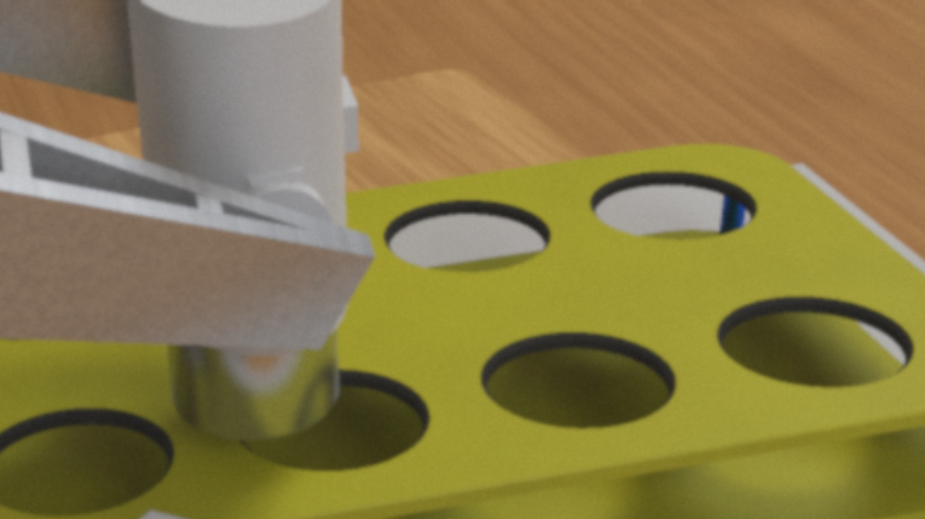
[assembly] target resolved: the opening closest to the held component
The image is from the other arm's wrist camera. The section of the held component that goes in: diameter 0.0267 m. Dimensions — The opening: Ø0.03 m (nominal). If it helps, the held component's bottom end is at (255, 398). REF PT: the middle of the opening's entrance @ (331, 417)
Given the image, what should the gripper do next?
Shift the held component 12.0 mm to the right and 1.7 mm away from the viewer. Then slide it straight in.
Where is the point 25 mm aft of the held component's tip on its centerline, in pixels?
(247, 256)
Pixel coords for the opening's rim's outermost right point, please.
(423, 413)
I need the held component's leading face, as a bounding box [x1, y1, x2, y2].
[176, 359, 334, 440]
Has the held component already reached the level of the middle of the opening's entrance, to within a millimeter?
No
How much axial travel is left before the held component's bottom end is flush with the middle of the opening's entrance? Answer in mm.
5.3 mm
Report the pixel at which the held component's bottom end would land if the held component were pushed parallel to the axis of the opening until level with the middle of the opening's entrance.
(257, 426)
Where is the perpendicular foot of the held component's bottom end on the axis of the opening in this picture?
(330, 389)
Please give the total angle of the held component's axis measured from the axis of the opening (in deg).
0°
